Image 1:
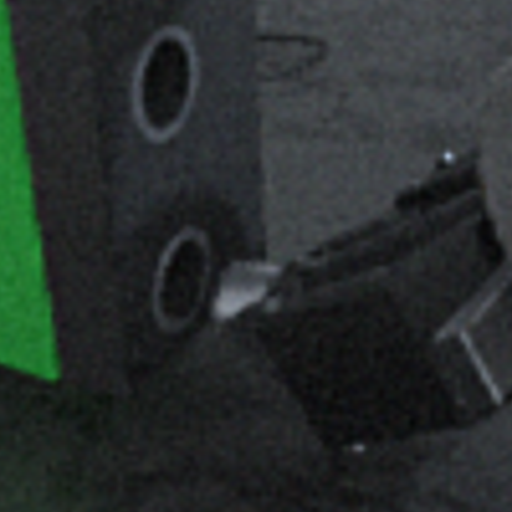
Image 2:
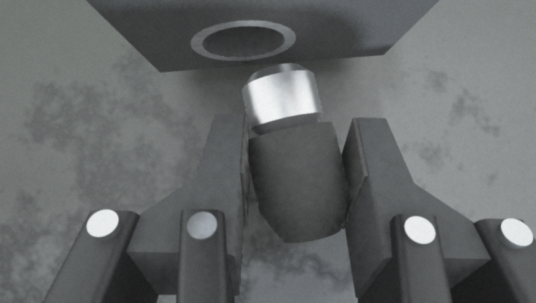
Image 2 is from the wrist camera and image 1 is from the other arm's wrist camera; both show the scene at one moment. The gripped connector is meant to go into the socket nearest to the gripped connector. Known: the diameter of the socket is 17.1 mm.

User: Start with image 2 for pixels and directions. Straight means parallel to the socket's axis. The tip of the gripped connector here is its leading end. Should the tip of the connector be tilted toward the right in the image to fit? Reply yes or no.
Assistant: yes

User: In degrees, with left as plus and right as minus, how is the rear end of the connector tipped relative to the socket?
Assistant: -7°

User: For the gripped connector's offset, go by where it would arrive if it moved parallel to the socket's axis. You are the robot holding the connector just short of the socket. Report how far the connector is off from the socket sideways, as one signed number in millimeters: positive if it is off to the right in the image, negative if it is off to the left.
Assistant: +6.3 mm

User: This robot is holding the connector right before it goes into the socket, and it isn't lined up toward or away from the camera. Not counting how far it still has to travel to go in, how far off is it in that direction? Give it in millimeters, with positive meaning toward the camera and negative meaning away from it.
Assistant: -6.7 mm

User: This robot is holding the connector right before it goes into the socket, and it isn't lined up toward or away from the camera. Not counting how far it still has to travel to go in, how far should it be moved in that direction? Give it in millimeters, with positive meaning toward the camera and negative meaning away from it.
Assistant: +6.7 mm
